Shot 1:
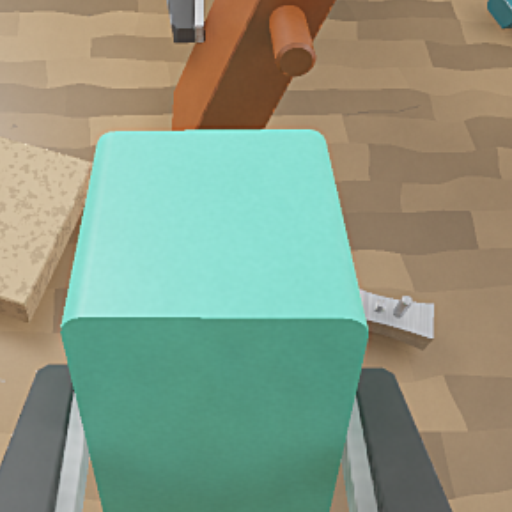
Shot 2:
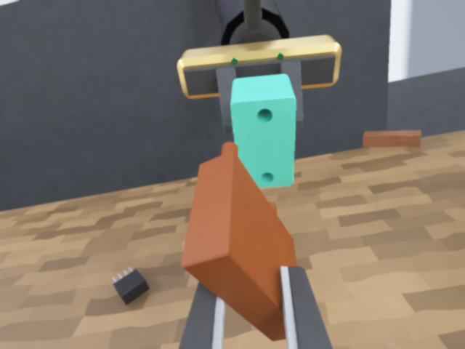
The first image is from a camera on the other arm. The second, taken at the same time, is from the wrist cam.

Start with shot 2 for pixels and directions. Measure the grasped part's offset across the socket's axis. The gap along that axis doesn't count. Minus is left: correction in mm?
7.5 mm
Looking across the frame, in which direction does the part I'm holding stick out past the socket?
To the left.
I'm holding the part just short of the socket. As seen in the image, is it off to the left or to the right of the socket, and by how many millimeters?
To the left, 7.5 mm
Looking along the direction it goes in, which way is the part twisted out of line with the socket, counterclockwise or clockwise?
It's twisted 23° counterclockwise out of line.
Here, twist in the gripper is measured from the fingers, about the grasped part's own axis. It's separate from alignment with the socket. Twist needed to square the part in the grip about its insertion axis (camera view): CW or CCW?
CW
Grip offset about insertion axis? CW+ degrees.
-25°
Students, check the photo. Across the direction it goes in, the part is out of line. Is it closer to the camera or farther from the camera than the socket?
Closer
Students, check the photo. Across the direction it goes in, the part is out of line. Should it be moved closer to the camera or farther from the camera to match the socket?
Farther
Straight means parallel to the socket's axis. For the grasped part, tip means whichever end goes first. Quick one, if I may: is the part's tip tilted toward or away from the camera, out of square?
Toward
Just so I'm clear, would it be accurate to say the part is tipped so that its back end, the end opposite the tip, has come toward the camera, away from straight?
No
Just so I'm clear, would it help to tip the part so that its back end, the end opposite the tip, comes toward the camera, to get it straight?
Yes
